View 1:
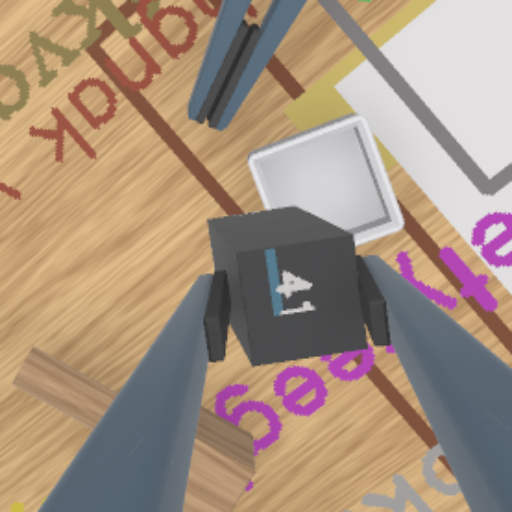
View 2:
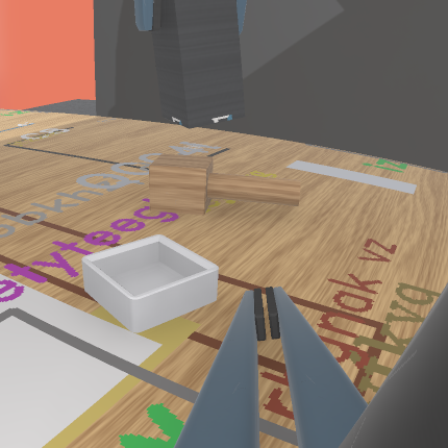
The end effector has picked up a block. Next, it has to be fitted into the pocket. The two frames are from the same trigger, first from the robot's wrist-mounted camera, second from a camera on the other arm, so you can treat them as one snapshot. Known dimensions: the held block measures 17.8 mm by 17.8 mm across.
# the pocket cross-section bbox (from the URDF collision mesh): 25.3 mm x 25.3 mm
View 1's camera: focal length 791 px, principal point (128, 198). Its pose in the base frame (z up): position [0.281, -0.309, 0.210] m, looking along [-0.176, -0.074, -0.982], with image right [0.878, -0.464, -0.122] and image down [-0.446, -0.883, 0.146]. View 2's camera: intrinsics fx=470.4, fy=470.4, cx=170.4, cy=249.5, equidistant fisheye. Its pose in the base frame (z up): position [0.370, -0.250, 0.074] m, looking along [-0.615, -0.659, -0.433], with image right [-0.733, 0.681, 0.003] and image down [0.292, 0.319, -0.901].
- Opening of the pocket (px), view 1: (325, 192)
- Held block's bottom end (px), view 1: (257, 255)
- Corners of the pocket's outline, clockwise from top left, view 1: (259, 163), (358, 126), (392, 222), (294, 256)
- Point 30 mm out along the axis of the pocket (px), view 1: (343, 212)
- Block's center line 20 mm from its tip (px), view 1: (276, 275)
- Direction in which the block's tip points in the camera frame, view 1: [-0.01, -0.10, 0.99]
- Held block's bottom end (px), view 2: (202, 116)
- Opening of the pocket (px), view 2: (148, 261)
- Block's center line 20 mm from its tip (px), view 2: (195, 49)
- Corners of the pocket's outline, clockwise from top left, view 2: (90, 257), (158, 237), (208, 266), (136, 292)
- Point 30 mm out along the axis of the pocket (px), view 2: (146, 163)
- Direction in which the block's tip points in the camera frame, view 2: [0.11, 0.86, 0.50]
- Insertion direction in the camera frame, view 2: [0.00, 0.90, 0.43]
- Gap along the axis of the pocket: 40.9 mm
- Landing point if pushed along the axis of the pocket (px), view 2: (199, 245)
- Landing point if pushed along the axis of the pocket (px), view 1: (251, 220)

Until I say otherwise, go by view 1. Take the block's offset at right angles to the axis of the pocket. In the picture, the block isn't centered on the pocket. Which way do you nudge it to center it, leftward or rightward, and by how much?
Rightward, 18.2 mm

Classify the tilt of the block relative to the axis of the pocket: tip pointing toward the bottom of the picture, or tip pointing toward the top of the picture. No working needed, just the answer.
Down

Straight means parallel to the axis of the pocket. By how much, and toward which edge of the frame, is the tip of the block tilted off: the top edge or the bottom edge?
3° toward the bottom edge

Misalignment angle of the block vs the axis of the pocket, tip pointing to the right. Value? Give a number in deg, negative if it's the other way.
-8

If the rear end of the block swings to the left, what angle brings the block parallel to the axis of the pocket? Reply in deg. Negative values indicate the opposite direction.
8

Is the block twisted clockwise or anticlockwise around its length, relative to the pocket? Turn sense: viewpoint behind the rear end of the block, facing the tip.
Clockwise

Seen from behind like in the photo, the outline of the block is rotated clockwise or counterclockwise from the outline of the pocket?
clockwise

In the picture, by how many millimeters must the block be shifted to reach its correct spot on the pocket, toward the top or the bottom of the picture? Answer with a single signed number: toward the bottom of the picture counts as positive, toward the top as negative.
-7.4 mm

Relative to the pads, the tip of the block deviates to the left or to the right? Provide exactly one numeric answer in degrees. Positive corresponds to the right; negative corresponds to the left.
-10

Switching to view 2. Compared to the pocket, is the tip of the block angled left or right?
Right.
